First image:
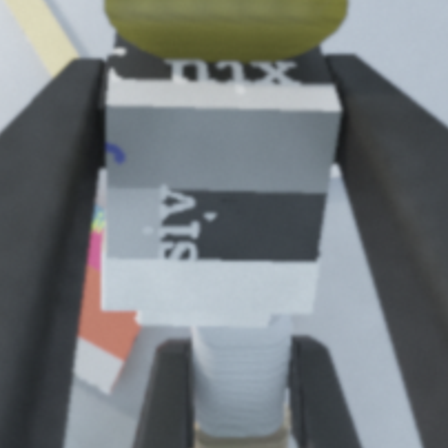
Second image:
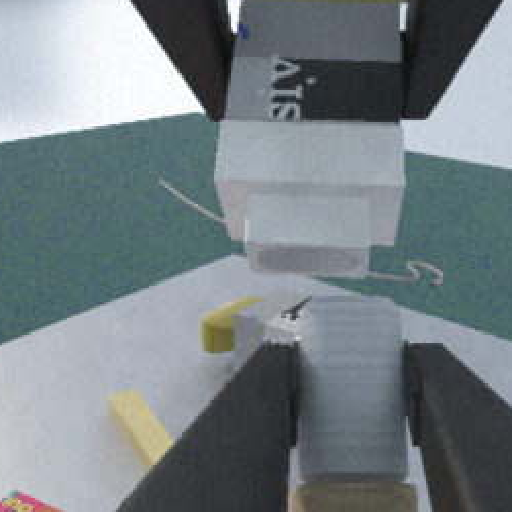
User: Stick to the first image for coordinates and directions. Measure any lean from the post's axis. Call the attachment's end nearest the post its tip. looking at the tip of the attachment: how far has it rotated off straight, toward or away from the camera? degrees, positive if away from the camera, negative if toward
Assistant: -2°
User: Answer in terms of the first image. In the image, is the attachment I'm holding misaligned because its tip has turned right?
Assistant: No
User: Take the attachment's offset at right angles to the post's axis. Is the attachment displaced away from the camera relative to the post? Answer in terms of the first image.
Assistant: No
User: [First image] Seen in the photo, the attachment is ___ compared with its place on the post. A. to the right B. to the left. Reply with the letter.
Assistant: B
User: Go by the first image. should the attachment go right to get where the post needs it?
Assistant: yes
